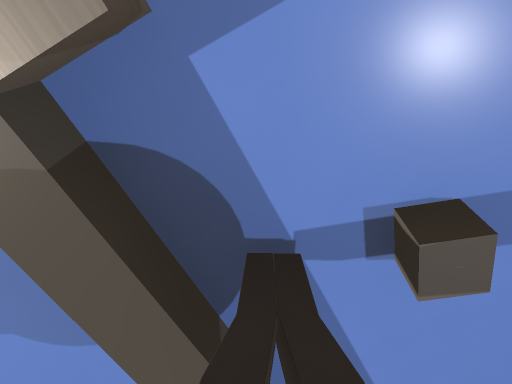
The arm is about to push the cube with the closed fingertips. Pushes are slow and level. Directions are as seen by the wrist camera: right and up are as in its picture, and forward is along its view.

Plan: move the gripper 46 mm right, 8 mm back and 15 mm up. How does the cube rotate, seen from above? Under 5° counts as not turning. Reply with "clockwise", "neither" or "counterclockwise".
clockwise
